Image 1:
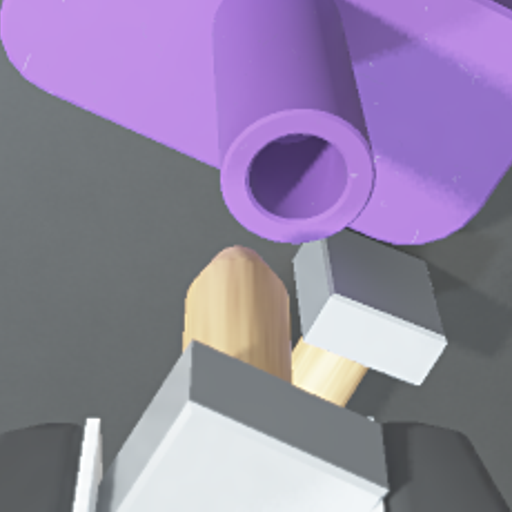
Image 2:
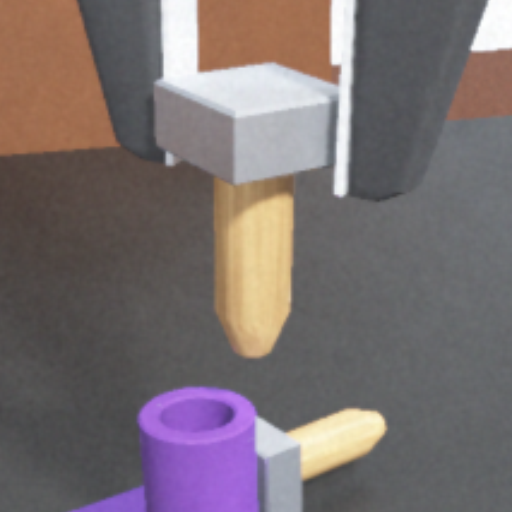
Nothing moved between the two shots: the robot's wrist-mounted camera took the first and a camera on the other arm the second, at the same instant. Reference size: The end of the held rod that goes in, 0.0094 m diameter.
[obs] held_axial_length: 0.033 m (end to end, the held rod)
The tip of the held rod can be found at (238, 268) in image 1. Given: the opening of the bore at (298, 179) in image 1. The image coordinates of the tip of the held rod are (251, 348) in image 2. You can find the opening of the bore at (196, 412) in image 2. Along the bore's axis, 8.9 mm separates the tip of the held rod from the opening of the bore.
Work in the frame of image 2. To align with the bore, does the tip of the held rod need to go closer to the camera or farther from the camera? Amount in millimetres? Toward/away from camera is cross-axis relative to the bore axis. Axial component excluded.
Closer, 0.3 mm
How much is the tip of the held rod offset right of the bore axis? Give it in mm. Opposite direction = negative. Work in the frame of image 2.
7.5
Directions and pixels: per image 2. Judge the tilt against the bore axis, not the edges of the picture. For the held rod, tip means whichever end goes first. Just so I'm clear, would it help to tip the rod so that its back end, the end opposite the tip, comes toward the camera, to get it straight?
No
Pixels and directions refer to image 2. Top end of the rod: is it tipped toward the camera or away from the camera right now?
toward
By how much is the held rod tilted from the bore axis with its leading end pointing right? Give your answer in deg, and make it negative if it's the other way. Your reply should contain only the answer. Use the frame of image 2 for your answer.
-2
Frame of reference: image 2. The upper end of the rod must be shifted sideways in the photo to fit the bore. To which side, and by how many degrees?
Left, 2°
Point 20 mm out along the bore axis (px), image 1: (317, 306)
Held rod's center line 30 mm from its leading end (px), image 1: (235, 500)
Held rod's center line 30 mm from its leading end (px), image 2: (255, 113)
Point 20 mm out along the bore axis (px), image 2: (189, 269)
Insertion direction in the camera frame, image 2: [0.01, 0.87, 0.49]
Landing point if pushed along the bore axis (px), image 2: (253, 409)
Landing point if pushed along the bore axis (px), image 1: (234, 214)
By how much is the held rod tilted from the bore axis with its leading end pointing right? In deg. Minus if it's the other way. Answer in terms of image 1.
3
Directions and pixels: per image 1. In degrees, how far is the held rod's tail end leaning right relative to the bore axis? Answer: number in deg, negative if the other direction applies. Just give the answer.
-3
